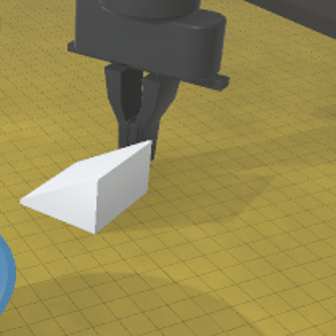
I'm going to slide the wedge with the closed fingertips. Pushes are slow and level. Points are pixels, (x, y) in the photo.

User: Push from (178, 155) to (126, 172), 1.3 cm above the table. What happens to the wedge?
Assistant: It slides along with almost no turn.
